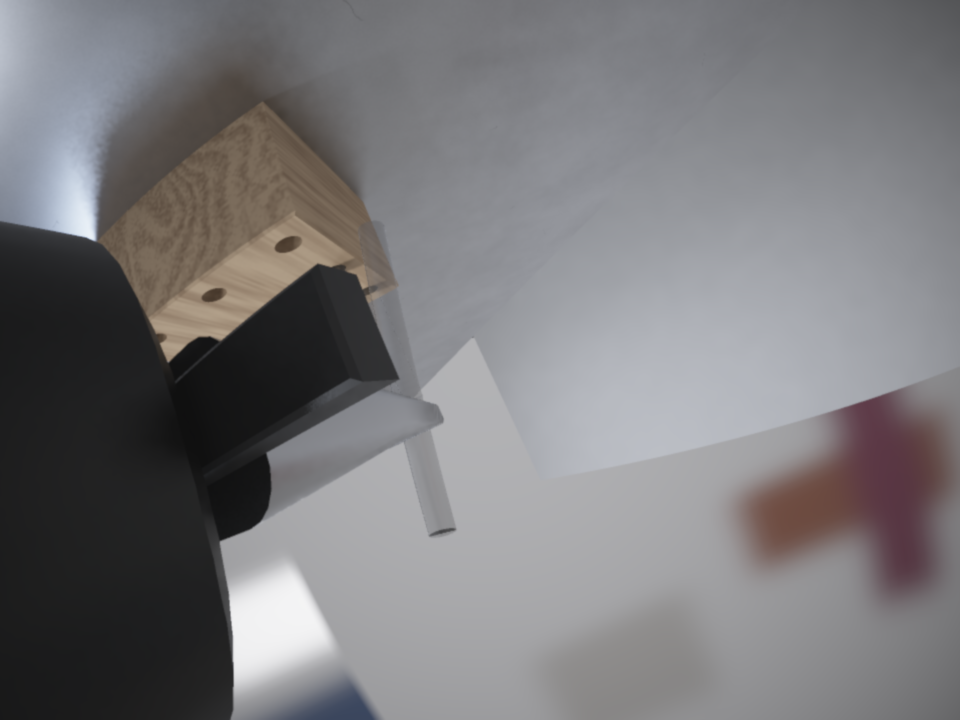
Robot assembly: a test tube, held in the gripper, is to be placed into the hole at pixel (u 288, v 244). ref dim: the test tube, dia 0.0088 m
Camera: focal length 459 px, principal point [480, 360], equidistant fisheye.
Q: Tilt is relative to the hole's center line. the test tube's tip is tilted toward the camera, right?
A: yes
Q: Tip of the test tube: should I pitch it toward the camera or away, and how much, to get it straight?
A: Away, 5°
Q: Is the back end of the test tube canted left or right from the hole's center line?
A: left
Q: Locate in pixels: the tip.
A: [370, 226]
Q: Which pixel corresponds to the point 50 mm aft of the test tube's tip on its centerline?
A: [402, 375]
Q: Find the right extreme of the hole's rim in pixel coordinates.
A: [301, 239]
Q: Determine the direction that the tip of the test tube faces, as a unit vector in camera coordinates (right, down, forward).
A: [-0.24, -0.97, 0.09]
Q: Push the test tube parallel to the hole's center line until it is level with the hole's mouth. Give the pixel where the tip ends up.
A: [365, 212]
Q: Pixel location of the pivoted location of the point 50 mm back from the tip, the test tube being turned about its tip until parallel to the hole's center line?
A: [430, 363]
